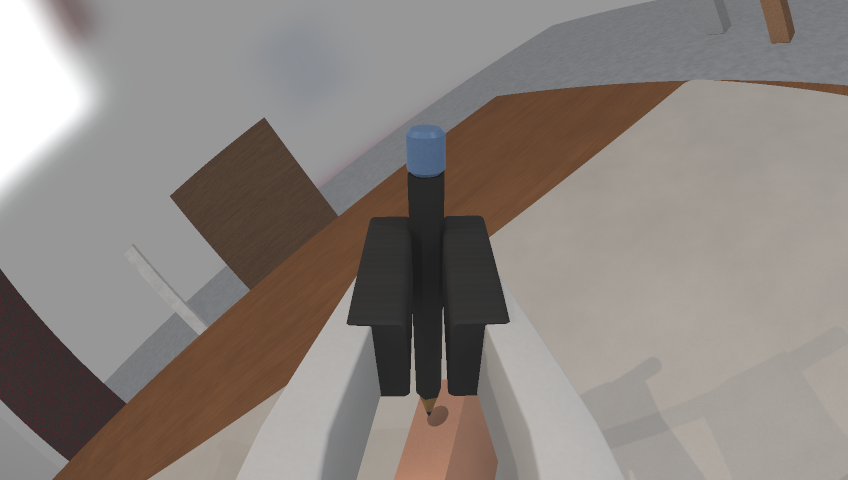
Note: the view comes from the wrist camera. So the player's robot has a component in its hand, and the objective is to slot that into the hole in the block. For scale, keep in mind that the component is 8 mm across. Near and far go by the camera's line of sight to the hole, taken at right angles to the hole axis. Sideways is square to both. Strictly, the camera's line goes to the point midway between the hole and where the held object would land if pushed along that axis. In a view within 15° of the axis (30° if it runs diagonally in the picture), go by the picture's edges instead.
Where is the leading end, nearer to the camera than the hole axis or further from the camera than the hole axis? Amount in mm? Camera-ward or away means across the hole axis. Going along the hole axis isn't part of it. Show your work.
Leading end at [429, 414], hole at [437, 416]
Gap along the axis ≈ 9.2 mm
Pushed straight in, it lands at [442, 427]
Its miss has a component of 11.3 px nearer to the camera
Scale that way ≈ 1.99 px/mm
Offset = 11.3 / 1.99 = 5.7 mm
Answer: Nearer, 5.7 mm
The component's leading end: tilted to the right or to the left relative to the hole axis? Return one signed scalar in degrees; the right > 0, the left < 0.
-24
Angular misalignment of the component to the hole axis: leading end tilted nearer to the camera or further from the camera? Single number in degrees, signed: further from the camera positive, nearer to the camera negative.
20
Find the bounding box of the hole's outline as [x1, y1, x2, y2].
[427, 405, 448, 426]
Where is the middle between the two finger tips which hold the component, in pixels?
[427, 251]
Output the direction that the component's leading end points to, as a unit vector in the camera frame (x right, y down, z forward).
[0.01, 0.86, 0.52]
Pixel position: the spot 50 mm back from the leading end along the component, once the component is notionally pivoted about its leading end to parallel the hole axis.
[335, 321]
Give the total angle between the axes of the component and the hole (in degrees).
30°
